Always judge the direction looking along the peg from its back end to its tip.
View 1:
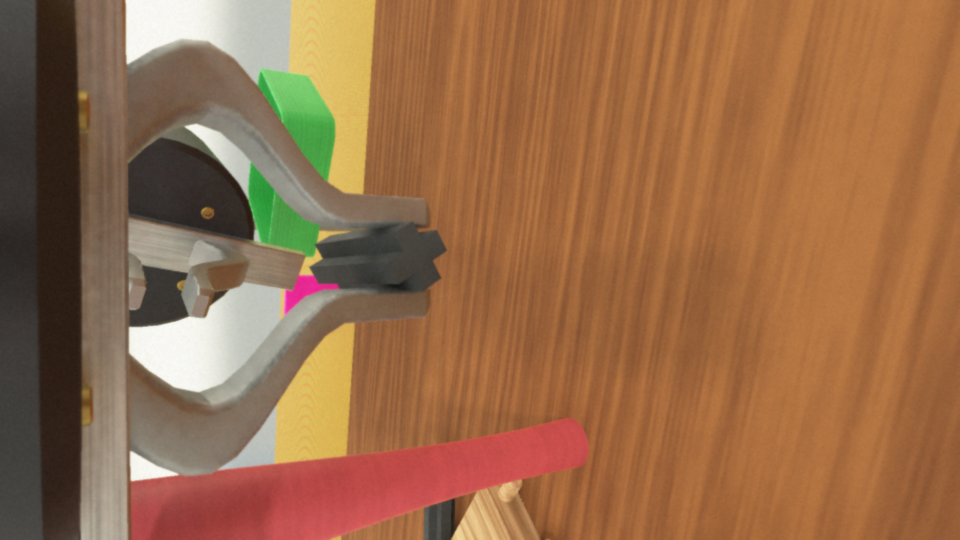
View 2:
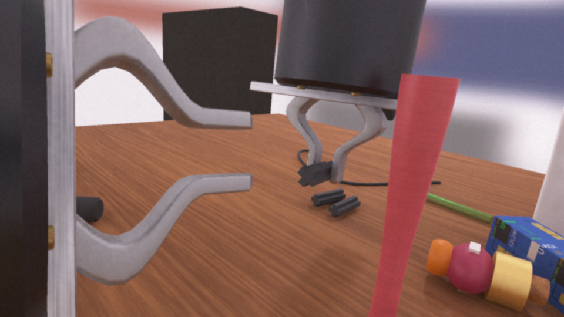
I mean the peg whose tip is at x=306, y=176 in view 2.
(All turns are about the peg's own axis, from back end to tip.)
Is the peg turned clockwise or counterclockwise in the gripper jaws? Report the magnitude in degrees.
Counterclockwise, 29°
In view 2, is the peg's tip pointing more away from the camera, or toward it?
Toward
